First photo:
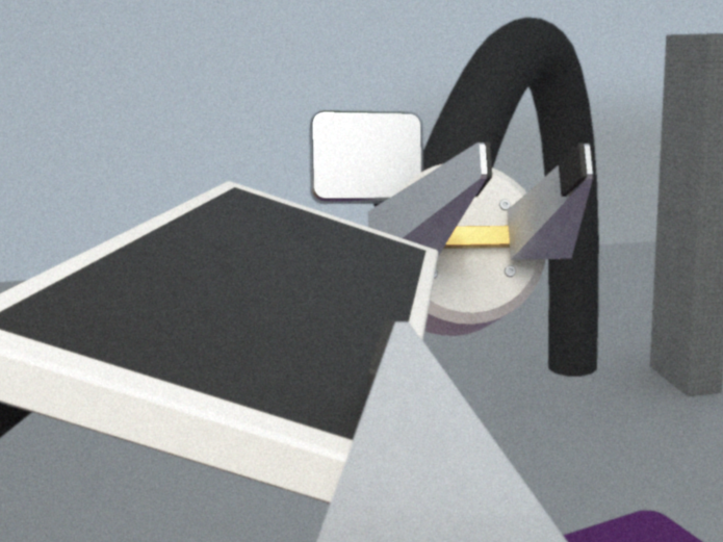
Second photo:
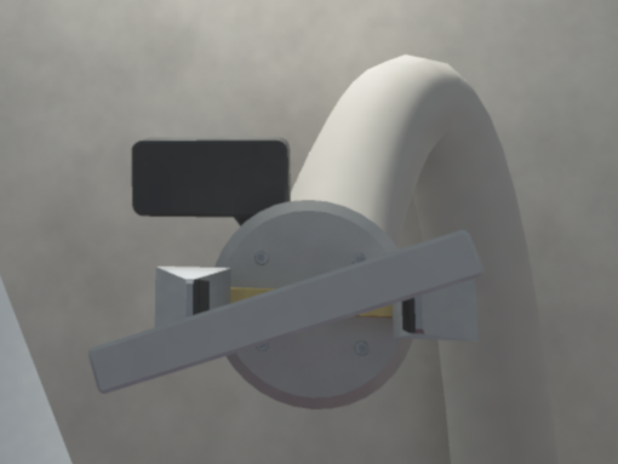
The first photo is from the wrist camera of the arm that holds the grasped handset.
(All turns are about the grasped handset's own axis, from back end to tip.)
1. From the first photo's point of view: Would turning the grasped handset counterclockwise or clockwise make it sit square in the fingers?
counterclockwise
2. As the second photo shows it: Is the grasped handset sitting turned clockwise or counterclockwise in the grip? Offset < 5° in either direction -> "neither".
counterclockwise
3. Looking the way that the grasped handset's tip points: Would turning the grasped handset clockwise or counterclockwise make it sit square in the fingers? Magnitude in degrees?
counterclockwise, 19°
